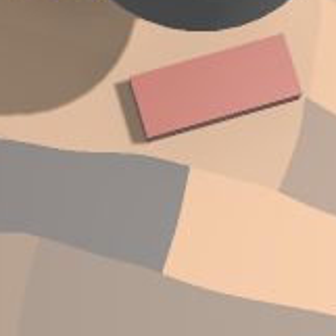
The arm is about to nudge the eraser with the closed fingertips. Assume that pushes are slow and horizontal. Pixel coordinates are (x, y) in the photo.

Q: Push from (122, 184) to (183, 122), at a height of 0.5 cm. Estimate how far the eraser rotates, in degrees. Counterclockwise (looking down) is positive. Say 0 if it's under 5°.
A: -10
